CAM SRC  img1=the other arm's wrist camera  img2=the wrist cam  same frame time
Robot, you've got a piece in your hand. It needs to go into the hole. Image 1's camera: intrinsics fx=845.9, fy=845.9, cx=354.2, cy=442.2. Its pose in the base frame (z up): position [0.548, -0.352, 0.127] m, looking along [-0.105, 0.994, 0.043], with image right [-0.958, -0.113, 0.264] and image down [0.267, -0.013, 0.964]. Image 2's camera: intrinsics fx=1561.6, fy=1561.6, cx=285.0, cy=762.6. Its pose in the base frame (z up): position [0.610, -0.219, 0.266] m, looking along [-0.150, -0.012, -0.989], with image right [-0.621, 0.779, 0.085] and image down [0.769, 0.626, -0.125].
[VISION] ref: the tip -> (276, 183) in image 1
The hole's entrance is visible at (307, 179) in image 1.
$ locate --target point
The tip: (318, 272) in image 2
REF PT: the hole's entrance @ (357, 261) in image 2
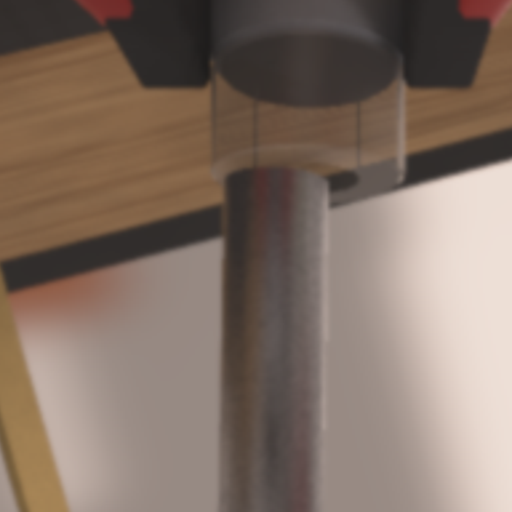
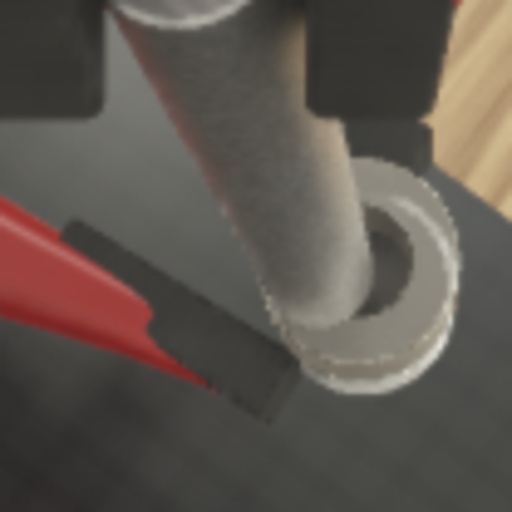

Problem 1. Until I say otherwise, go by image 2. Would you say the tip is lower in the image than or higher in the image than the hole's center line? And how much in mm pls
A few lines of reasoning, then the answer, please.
Tip at (318, 272), hole at (357, 261)
Gap along the axis ≈ 1.4 mm
Pushed straight in, it lands at (319, 275)
Its miss has a component of 13.2 px down in the image
Scale that way ≈ 9.04 px/mm
Offset = 13.2 / 9.04 = 1.5 mm
Answer: lower, 1.5 mm
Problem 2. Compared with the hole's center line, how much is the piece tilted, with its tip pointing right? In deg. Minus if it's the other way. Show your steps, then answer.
Tip at (318, 272)
50 mm back along its center line: (264, 132)
If it were straight, that would be at (279, 131)
The difference has a component of 15.1 px left
At about 12.34 px/mm, that's 15.1 / 12.34 = 1.2 mm
Its rear end leans asin(1.2 / 50) = 1° that way, so its tip points right
Answer: 1
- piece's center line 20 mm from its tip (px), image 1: (273, 355)
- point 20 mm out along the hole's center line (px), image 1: (307, 346)
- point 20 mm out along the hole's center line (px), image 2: (350, 214)
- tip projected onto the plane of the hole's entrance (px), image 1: (276, 171)
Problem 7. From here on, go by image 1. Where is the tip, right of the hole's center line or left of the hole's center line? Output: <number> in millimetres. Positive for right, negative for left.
-3.7
